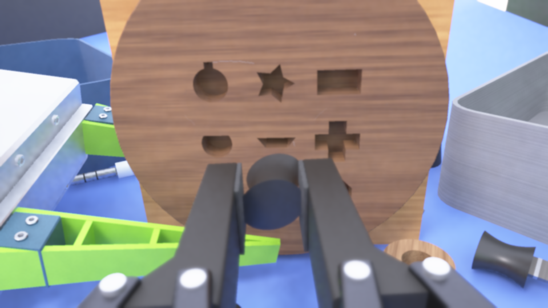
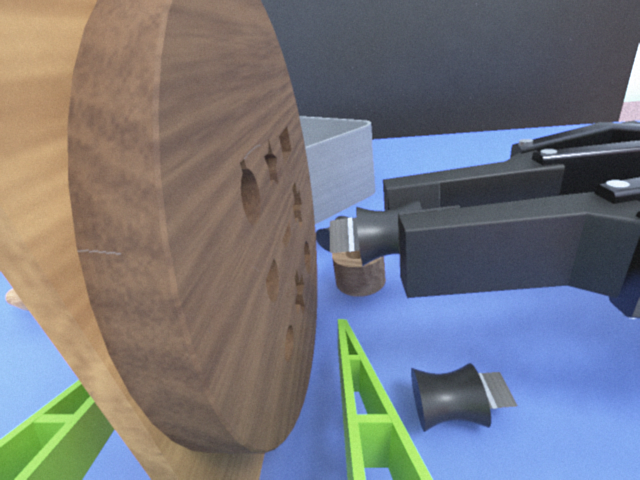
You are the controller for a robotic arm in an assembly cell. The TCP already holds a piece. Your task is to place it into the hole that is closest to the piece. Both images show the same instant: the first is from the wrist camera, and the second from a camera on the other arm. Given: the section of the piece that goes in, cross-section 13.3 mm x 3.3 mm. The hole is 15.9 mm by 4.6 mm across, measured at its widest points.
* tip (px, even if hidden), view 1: (276, 165)
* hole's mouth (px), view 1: (276, 142)
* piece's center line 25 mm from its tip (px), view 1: (272, 198)
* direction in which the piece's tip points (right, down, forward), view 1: [0.05, -0.39, 0.92]
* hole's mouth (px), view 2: (287, 235)
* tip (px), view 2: (330, 239)
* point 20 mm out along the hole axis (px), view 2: (346, 230)
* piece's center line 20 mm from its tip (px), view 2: (390, 232)
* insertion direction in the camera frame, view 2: [-0.99, 0.08, 0.14]
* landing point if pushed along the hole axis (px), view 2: (289, 242)
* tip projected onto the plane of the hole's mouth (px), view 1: (277, 149)
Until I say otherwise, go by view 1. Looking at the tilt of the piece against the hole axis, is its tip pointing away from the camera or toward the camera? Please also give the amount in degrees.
away, 2°
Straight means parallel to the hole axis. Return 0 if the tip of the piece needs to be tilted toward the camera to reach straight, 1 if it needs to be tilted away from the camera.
0
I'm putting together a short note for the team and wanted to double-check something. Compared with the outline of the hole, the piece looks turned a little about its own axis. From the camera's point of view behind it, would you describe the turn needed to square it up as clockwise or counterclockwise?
Clockwise
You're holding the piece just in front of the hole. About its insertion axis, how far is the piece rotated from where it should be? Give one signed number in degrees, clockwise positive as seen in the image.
-26°
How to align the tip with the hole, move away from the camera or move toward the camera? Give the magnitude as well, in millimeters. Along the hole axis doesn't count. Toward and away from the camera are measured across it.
toward, 2.9 mm
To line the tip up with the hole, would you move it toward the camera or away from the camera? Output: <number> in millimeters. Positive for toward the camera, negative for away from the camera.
2.9
